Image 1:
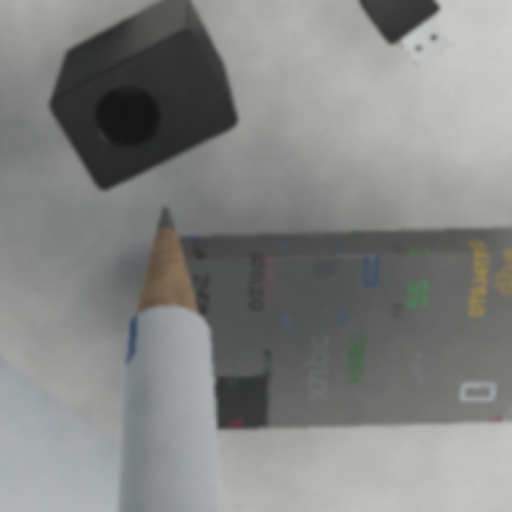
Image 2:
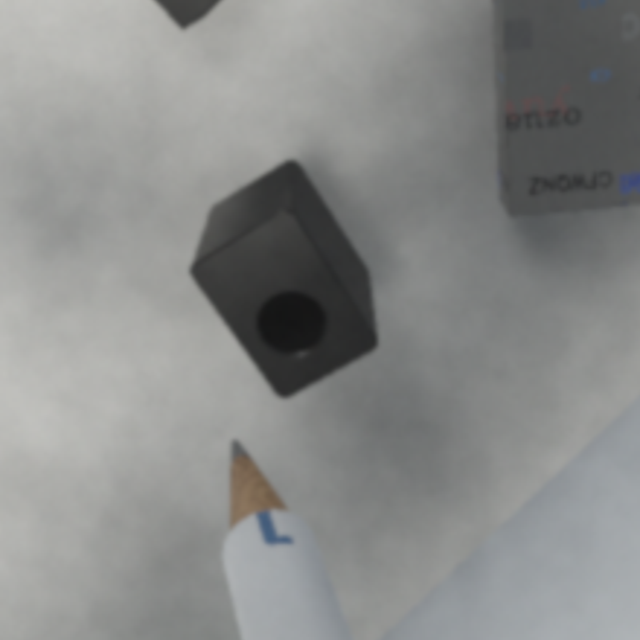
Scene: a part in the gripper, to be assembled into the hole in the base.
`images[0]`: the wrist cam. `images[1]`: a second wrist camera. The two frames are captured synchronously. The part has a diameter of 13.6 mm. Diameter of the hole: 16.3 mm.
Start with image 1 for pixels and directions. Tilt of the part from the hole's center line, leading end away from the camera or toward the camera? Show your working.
If it were straight, the part would be seen about 25° from end-on
It's seen about 38° from end-on
Its back end leans 38 - 25 = 13° away from the camera, so its leading end points toward the camera
Final answer: Toward
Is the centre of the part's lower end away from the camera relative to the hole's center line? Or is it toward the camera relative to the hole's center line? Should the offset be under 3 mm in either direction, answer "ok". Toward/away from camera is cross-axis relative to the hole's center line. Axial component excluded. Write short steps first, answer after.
Image 1: leading end at [165, 209], hole at [127, 118]
Image 2: leading end at [235, 442], hole at [291, 324]
Let g be the gap along the axis, d the offset away from image 1's camera, and s the offset to the right in image 1
s ≈ 8.9 mm
In image 1 it looks 16.3 mm out along the axis: 0.34 g + 0.94 d - 0.05 s = 16.3
In image 2 it looks 21.4 mm out along the axis: 0.4 g - 0.1 d - 0.91 s = 21.4
Solving: g = 71.7 mm, d = -8.1 mm
Final answer: Toward
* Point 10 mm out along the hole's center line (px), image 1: [126, 131]
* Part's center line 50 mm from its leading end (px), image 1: [168, 429]
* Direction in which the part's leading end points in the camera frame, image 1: [0.00, -0.57, 0.82]
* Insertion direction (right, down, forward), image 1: [0.00, -0.37, 0.93]
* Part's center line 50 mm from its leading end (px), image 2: [293, 628]
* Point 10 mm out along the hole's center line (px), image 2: [290, 341]
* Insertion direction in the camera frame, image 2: [0.00, -0.37, 0.93]
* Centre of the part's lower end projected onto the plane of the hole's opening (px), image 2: [258, 291]
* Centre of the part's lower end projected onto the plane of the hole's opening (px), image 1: [162, 90]
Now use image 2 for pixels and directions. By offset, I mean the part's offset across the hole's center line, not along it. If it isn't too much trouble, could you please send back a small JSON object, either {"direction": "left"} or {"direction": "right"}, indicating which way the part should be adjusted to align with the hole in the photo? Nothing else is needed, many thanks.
{"direction": "right"}
